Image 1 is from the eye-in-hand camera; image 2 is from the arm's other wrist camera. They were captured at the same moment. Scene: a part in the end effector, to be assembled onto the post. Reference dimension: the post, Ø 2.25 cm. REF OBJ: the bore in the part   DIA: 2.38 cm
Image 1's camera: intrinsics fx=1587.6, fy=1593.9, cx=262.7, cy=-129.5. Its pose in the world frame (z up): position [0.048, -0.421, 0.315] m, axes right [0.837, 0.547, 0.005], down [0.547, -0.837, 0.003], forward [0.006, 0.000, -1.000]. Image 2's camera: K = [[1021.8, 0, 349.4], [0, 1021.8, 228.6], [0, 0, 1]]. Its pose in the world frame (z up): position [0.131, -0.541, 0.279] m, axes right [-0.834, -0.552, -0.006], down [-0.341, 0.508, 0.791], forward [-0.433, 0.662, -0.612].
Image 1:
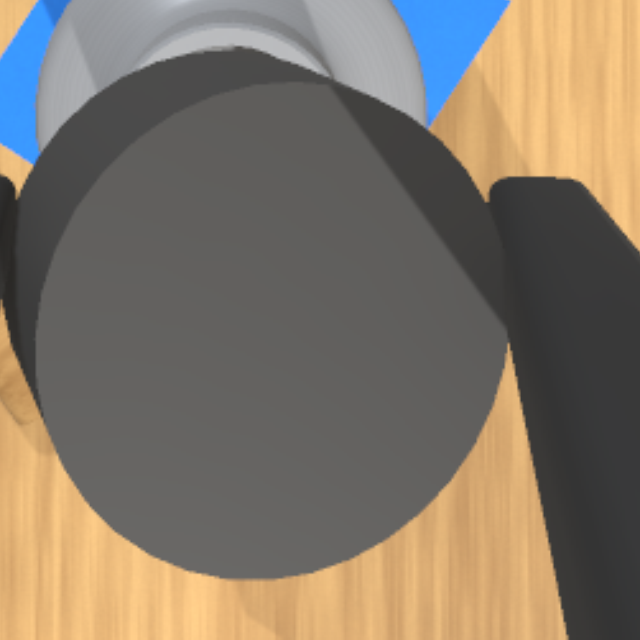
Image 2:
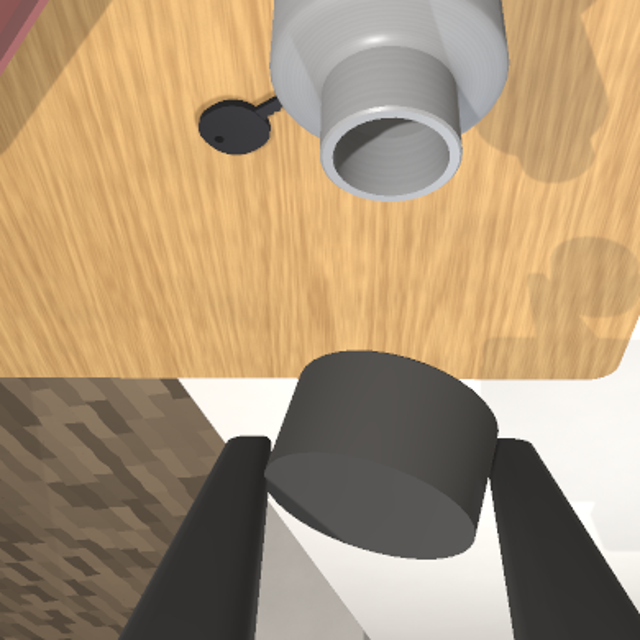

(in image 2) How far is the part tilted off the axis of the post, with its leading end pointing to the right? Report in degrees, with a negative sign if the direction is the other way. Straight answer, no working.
16
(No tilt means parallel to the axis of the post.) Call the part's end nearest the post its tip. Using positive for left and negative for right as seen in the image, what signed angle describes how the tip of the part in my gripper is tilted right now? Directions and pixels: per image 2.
-16°
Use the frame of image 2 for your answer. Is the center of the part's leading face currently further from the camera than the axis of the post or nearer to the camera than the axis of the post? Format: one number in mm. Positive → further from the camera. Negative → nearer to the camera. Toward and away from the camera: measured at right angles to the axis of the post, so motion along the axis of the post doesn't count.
0.3
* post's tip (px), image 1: [228, 147]
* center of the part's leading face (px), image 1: [216, 264]
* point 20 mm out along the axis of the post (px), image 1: [223, 192]
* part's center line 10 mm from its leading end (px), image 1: [260, 308]
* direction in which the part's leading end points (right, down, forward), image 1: [-0.28, -0.01, 0.96]
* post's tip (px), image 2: [391, 158]
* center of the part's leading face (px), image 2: [397, 408]
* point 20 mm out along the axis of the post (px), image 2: [393, 261]
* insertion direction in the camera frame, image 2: [0.01, -0.79, 0.61]
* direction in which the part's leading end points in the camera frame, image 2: [0.28, -0.75, 0.60]
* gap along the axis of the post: 43.6 mm
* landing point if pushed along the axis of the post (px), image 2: [391, 160]
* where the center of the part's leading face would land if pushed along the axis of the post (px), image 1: [227, 143]
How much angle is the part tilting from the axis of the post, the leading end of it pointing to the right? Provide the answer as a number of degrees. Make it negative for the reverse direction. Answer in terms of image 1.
-16
